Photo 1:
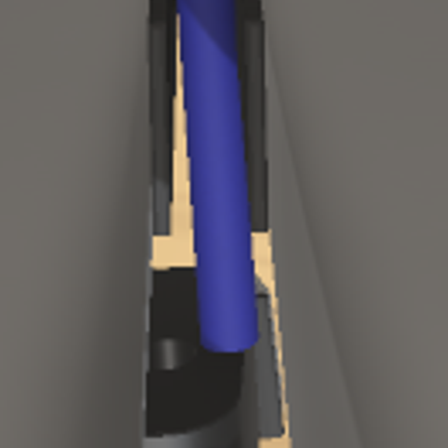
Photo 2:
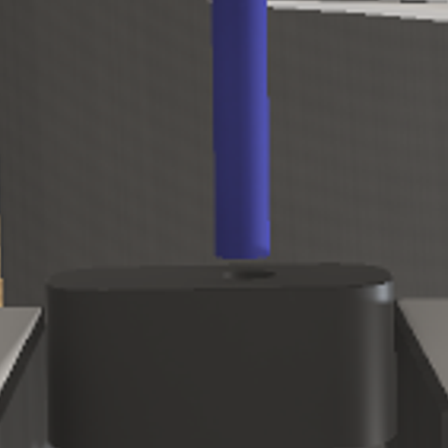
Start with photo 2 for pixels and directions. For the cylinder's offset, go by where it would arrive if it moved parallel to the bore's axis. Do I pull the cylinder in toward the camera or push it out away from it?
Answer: Pull it in toward the camera, 6 mm.
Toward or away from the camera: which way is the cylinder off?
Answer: Away from the camera
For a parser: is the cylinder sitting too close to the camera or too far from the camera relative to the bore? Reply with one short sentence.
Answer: It is too far from the camera.
